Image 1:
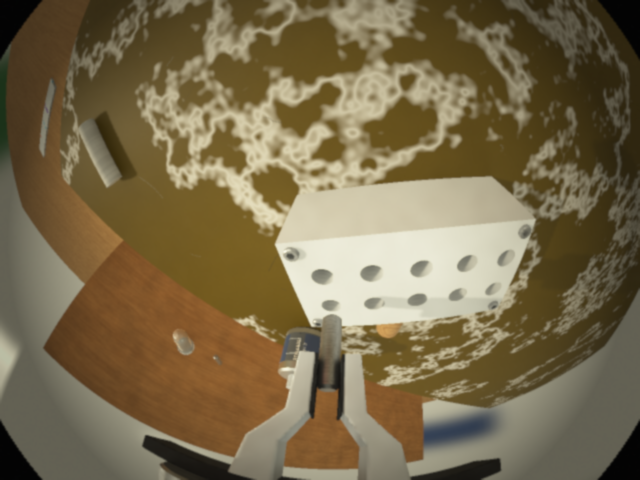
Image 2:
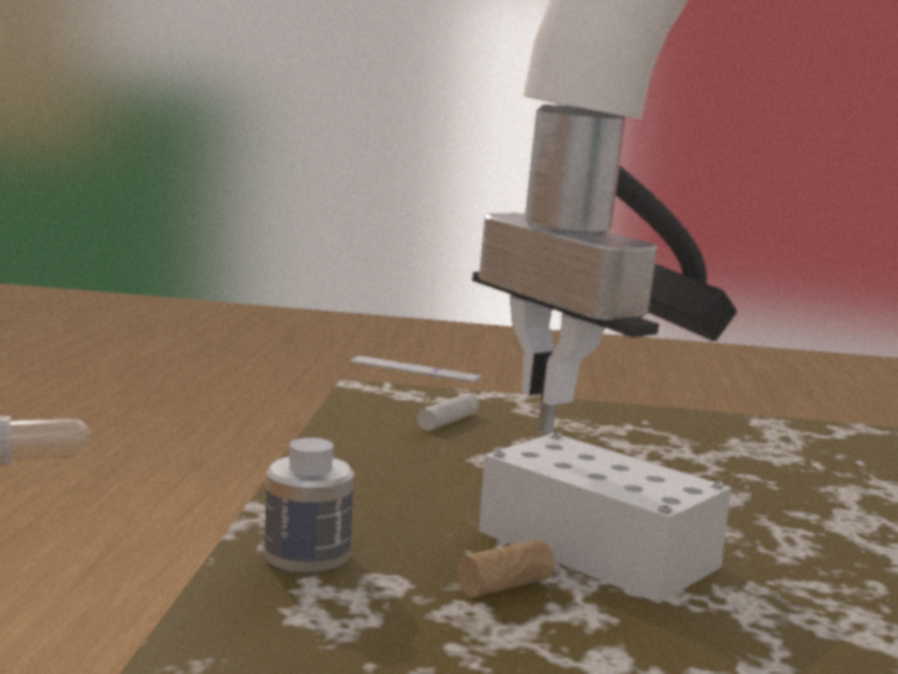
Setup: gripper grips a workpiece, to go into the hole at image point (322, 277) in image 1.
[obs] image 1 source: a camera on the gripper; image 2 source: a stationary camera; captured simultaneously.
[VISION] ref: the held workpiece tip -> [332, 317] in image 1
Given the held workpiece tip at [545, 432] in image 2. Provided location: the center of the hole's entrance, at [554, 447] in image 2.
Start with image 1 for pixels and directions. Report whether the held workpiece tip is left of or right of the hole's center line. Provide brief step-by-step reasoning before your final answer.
Tip at [332, 317], hole at [322, 277]
Gap along the axis ≈ 12.1 mm
Pushed straight in, it lands at [334, 296]
Its miss has a component of 14.5 px right
Scale that way ≈ 2.18 px/mm
Offset = 14.5 / 2.18 = 6.7 mm
=> Right

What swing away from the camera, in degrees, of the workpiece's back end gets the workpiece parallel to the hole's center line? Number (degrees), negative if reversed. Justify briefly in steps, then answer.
If it were straight, the workpiece would be seen about 58° from end-on
It's seen about 58° from end-on
Its back end leans 58 - 58 = 0°
=> 0

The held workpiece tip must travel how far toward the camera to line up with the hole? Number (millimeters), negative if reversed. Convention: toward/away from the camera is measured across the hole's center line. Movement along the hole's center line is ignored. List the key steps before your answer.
Image 1: tip at [332, 317], hole at [322, 277]
Image 2: tip at [545, 432], hole at [554, 447]
Let g be the gap along the axis, d the offset away from image 1's camera, and s the offset to the right in image 1
s ≈ 6.6 mm
In image 1 it looks 17.3 mm out along the axis: 0.74 g + 0.67 d - 0.03 s = 17.3
In image 2 it looks 7.5 mm out along the axis: 0.95 g - 0.2 d - 0.23 s = 7.5
Solving: g = 12.2 mm, d = 12.7 mm
=> 12.7

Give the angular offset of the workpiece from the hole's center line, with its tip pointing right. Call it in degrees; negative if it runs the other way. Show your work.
Tip at [332, 317]
30 mm back along its center line: [328, 382]
If it were straight, that would be at [324, 381]
The difference has a component of 3.5 px right
At about 2.67 px/mm, that's 3.5 / 2.67 = 1.3 mm
Its back end leans asin(1.3 / 30) = 2° that way, so its tip points left
=> -2
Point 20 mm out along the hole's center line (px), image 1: [316, 315]
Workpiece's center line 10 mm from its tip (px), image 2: [547, 414]
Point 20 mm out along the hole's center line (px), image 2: [557, 412]
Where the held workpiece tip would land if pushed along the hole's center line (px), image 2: [543, 453]

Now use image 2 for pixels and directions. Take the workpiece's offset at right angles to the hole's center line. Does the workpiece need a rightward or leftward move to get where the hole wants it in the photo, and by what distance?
Rightward, 5.5 mm
